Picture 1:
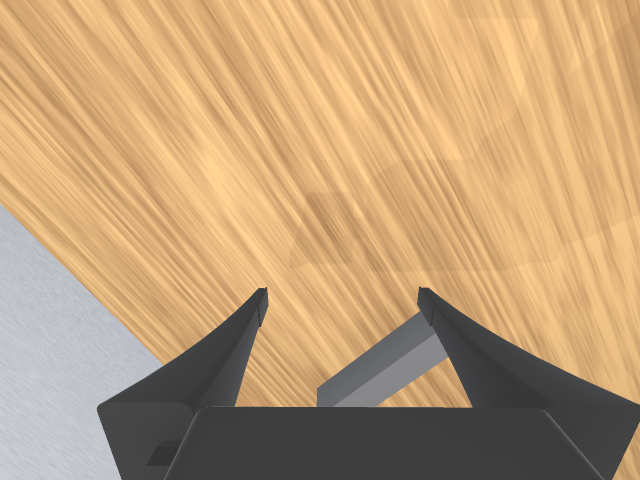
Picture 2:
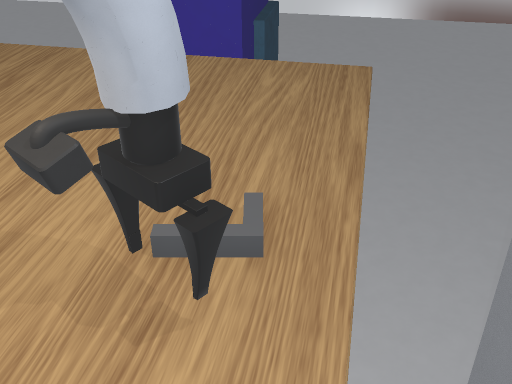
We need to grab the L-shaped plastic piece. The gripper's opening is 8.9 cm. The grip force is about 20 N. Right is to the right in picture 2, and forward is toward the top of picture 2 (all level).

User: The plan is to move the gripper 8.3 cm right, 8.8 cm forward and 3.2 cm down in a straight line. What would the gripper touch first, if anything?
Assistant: The L-shaped plastic piece
